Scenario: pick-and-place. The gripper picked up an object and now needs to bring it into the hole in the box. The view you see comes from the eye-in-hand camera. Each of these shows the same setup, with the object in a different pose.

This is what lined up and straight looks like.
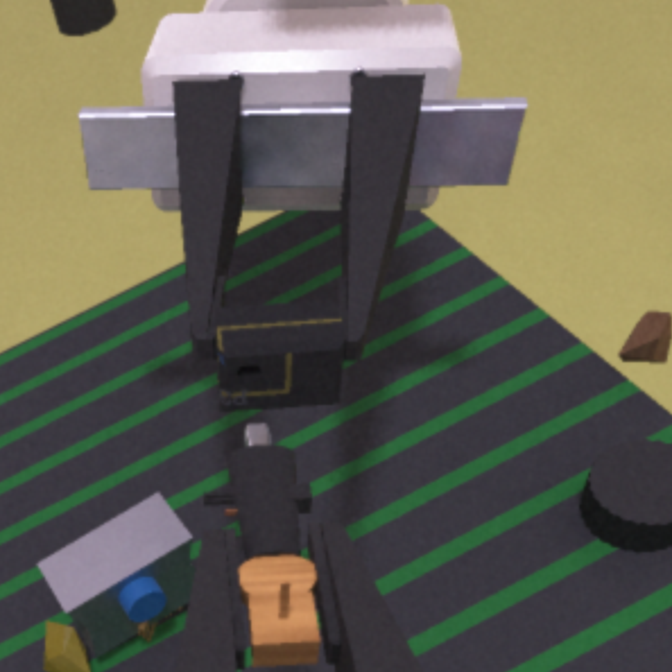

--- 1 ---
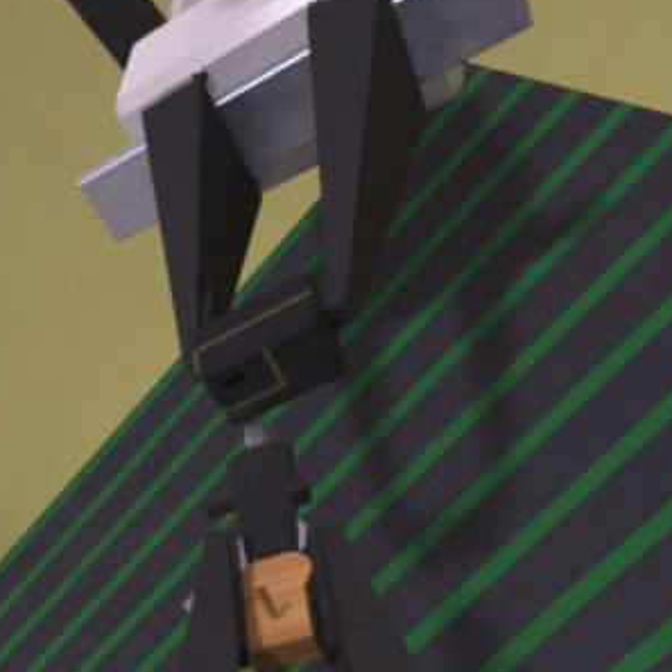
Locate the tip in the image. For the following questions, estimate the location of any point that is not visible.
(256, 428)
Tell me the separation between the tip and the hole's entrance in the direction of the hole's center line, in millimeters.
11.0 mm

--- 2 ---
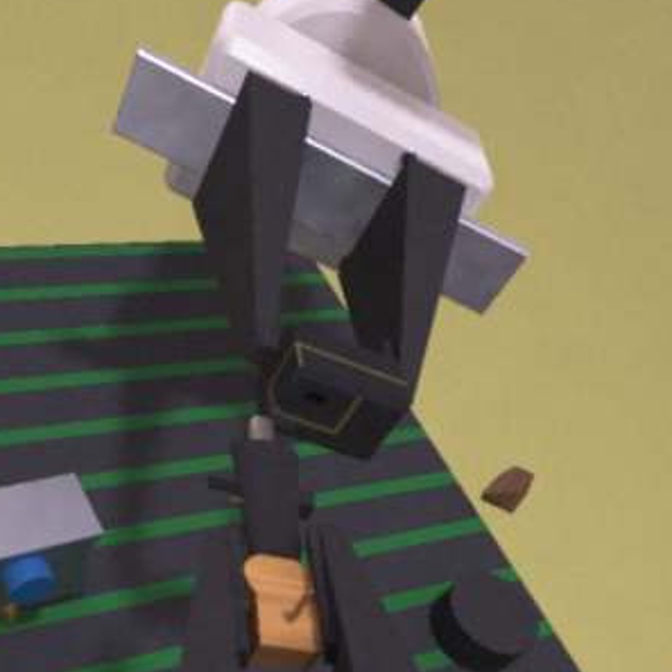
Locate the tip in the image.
(261, 421)
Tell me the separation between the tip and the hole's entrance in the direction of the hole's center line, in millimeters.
6.0 mm

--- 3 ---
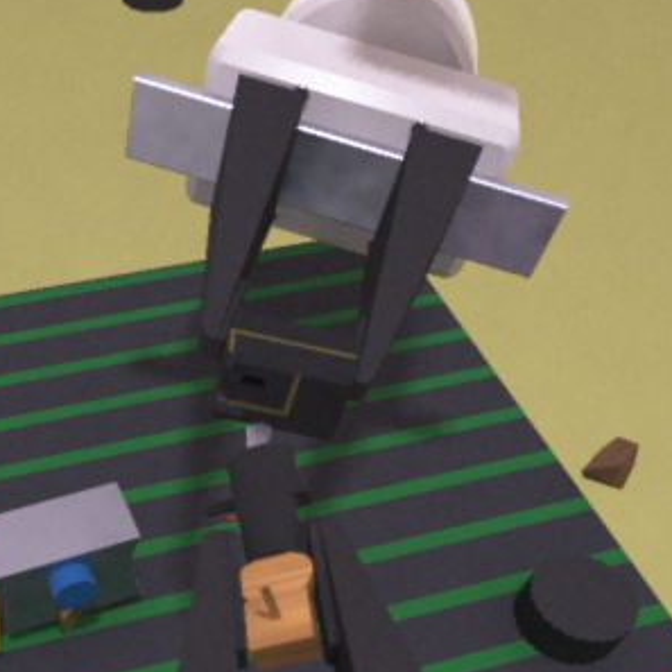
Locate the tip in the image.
(256, 428)
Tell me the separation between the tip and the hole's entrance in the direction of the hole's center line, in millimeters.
9.9 mm

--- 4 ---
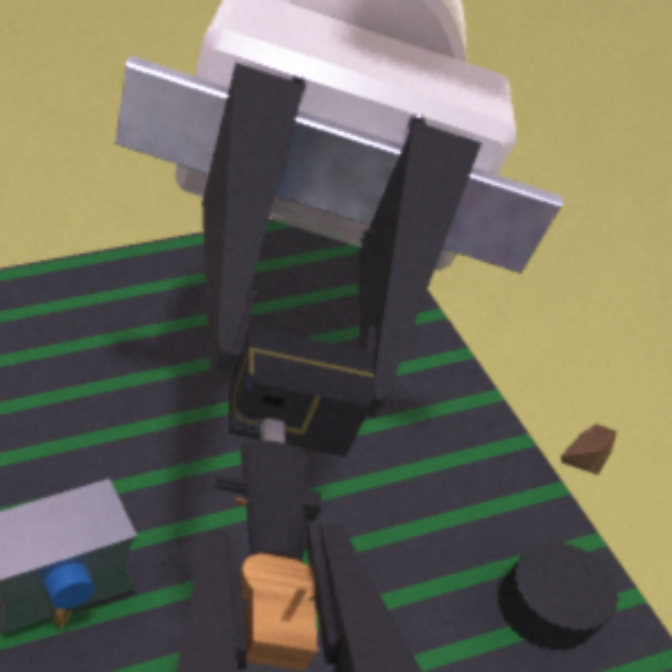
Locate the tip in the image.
(273, 423)
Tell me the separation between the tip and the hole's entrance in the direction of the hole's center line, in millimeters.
6.4 mm

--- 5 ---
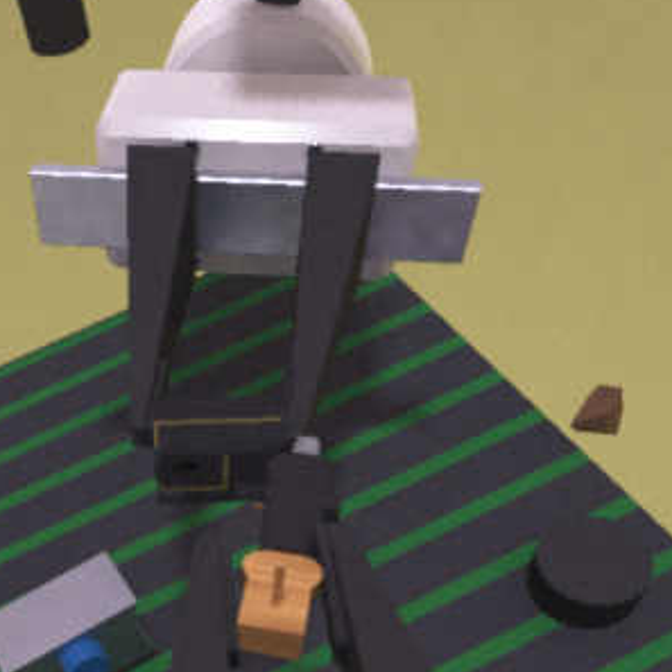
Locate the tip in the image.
(308, 441)
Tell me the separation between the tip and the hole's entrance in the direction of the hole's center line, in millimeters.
0.7 mm

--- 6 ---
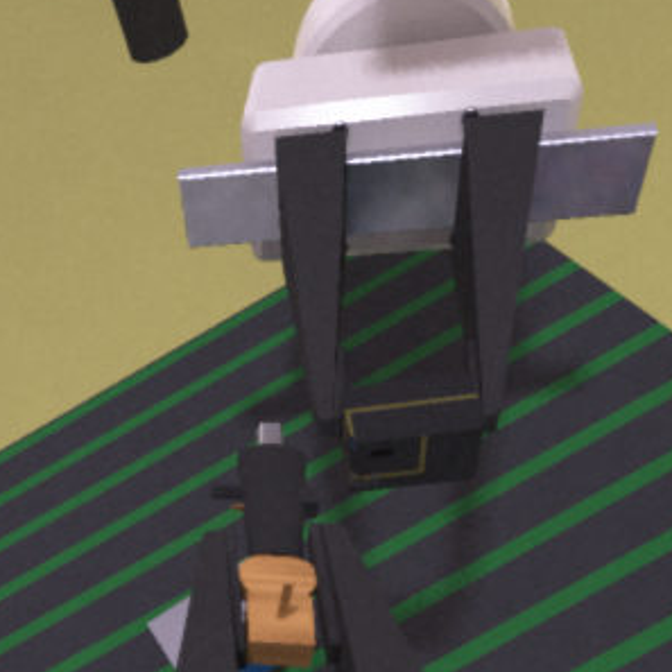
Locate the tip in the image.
(270, 427)
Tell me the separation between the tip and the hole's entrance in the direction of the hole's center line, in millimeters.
0.2 mm
